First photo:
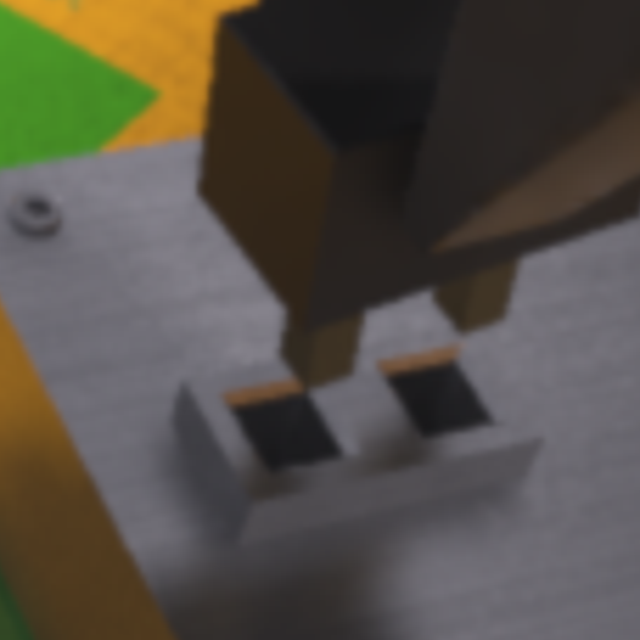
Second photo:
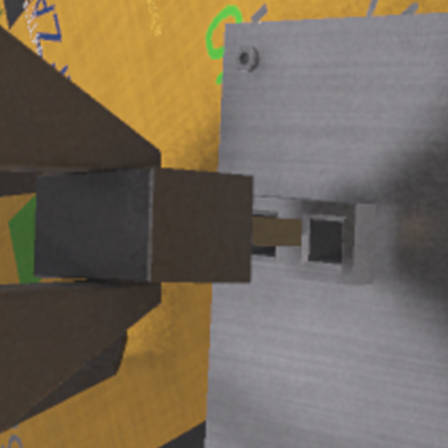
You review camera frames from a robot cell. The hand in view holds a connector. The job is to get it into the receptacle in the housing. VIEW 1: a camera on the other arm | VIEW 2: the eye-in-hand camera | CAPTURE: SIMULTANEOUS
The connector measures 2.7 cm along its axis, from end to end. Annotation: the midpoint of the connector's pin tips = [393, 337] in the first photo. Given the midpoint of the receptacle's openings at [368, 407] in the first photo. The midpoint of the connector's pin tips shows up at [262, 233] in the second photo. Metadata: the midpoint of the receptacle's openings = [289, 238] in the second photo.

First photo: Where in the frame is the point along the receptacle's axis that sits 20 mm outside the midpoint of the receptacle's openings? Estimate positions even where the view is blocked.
[452, 199]

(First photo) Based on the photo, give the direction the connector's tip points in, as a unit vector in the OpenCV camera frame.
[-0.06, 0.54, 0.84]

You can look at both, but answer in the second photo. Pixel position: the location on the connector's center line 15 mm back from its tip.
[173, 229]

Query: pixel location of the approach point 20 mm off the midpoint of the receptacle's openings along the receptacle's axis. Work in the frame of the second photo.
[185, 240]

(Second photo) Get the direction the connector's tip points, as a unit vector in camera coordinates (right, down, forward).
[0.70, 0.05, 0.71]

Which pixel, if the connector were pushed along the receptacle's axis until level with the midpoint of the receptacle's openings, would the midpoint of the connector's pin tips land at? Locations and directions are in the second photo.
[292, 232]

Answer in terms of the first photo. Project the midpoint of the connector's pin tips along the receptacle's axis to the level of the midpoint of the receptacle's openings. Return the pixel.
[369, 396]

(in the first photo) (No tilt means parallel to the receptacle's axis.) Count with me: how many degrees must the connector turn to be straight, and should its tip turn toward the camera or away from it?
3.4 degrees, toward the camera.

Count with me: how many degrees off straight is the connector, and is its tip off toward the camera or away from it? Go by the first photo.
3.4 degrees, away from the camera.

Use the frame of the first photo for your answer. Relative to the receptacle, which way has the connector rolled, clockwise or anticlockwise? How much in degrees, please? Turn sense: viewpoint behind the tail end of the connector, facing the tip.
4.2° anticlockwise

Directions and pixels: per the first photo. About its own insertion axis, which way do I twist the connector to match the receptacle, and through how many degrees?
Clockwise, through 4.2 degrees.

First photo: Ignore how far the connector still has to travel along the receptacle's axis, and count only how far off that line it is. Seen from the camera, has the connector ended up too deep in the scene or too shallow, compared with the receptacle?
Too deep

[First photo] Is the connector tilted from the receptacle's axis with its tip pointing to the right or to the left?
Right
